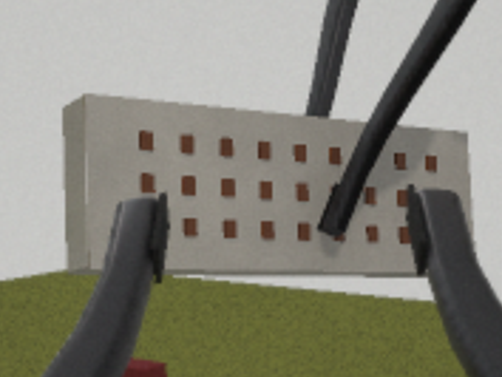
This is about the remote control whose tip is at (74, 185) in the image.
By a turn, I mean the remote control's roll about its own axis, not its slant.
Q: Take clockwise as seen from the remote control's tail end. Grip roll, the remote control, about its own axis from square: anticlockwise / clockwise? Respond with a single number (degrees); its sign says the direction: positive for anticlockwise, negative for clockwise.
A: -17.0
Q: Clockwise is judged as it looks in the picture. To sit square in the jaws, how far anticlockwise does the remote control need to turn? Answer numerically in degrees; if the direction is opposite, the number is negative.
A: -17.0
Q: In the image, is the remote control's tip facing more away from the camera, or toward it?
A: Toward
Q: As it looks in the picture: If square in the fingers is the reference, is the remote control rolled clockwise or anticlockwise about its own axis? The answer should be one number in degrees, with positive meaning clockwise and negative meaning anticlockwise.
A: -17.0
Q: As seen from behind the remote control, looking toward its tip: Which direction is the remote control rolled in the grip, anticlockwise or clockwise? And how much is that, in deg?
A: Clockwise, 17.0°
